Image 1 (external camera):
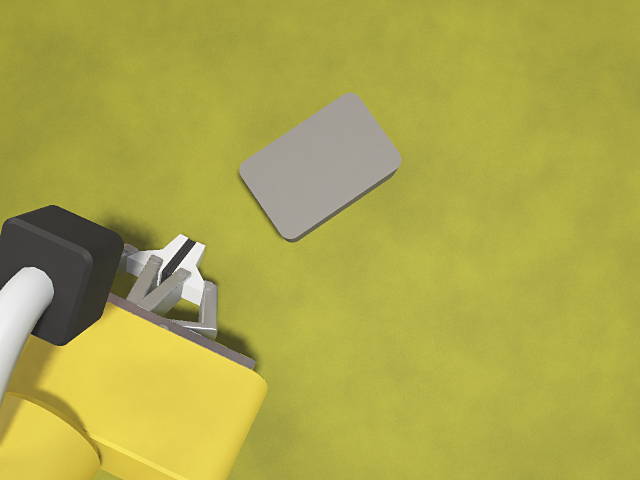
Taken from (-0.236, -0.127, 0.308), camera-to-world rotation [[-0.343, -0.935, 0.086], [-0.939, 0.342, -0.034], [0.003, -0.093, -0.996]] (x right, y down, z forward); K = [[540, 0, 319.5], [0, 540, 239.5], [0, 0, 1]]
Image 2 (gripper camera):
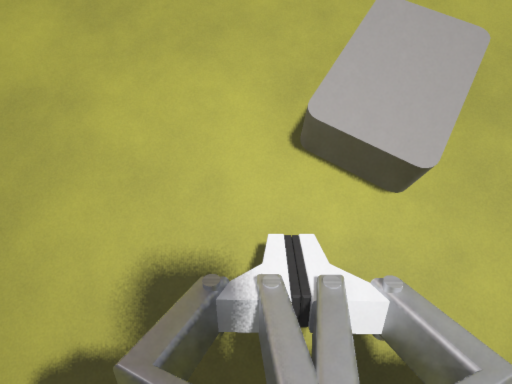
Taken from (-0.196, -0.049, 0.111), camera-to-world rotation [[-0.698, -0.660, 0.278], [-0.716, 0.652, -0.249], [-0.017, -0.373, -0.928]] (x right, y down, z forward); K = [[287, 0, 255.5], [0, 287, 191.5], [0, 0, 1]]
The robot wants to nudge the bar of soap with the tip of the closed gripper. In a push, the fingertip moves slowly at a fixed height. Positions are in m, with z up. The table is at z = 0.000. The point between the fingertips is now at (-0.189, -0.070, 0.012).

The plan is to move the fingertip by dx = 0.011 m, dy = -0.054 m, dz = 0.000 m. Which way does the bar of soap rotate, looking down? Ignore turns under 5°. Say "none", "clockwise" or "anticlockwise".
none
